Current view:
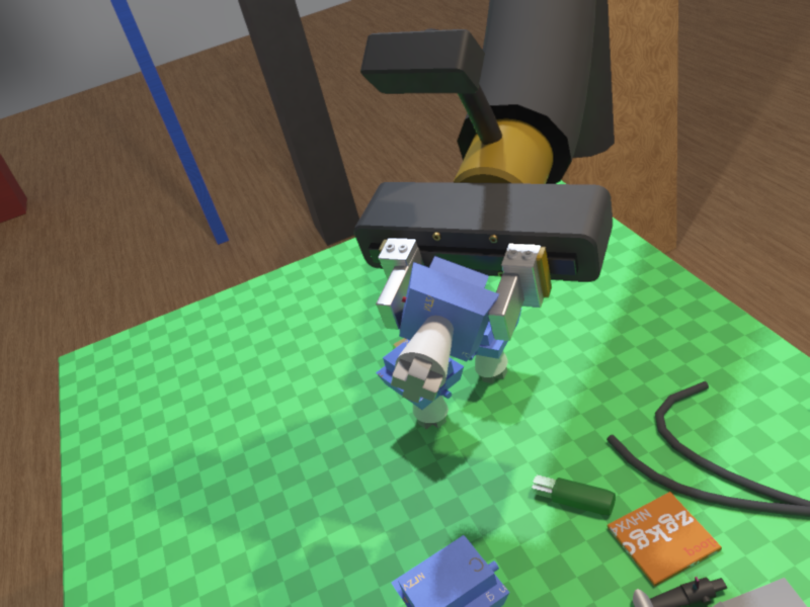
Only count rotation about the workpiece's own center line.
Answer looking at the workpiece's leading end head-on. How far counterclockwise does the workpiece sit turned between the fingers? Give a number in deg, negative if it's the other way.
-24
